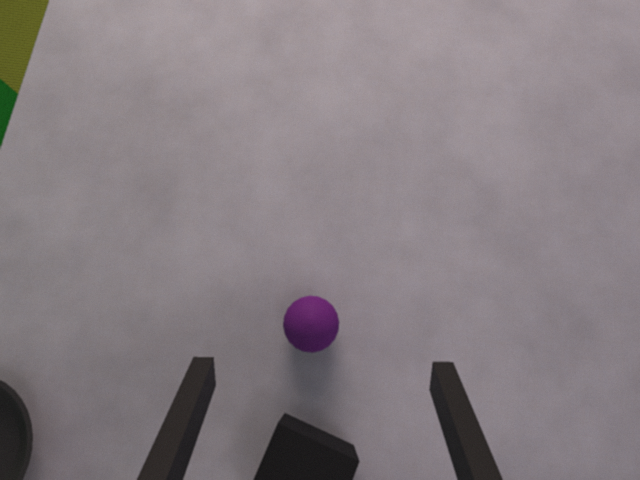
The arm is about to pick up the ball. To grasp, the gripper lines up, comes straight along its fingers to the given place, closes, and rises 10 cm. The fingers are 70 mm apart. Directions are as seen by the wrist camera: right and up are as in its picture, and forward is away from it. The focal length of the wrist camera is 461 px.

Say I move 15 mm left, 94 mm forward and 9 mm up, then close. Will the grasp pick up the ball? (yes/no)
no

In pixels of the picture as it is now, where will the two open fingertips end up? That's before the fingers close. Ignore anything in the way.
(226, 303) and (358, 305)

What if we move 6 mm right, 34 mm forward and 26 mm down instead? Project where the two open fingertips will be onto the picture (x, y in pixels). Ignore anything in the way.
(248, 412) and (424, 416)

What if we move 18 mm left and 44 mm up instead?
(160, 237) and (376, 240)
